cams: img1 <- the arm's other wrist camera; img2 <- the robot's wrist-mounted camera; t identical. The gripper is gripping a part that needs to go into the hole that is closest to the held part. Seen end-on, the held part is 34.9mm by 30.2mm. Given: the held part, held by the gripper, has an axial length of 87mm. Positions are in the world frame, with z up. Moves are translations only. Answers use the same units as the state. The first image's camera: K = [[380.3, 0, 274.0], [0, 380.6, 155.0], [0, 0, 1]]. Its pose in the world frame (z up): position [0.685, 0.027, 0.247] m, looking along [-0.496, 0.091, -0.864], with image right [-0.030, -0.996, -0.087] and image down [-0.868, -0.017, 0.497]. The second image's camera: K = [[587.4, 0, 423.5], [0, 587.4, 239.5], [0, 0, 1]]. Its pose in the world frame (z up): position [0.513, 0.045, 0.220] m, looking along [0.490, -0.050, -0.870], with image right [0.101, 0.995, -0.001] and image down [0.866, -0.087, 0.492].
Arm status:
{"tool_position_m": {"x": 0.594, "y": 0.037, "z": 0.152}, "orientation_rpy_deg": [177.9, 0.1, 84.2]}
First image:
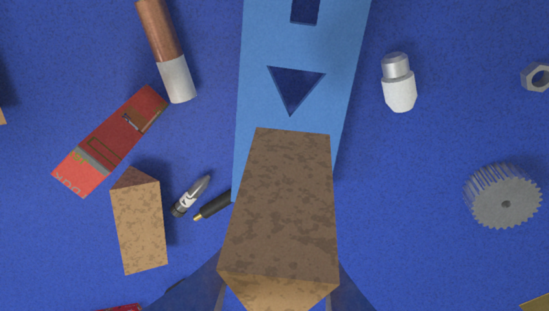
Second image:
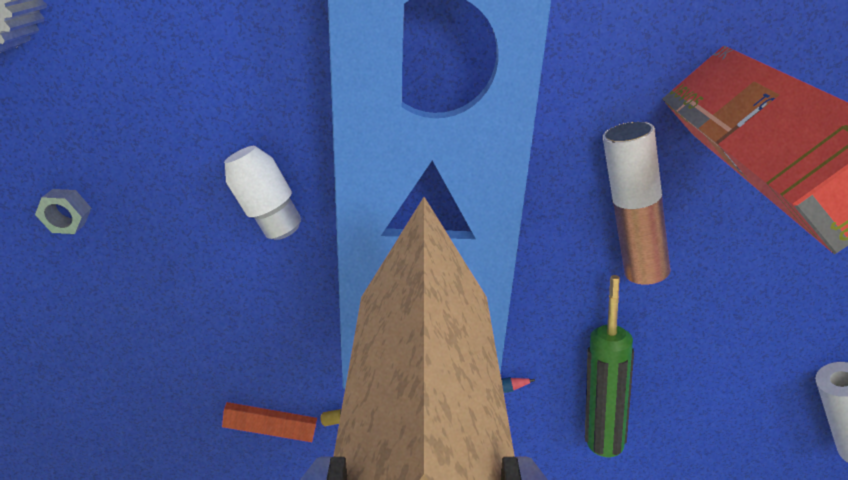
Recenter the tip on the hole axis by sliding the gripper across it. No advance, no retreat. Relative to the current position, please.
{"x": 0.012, "y": 0.001, "z": 0.000}
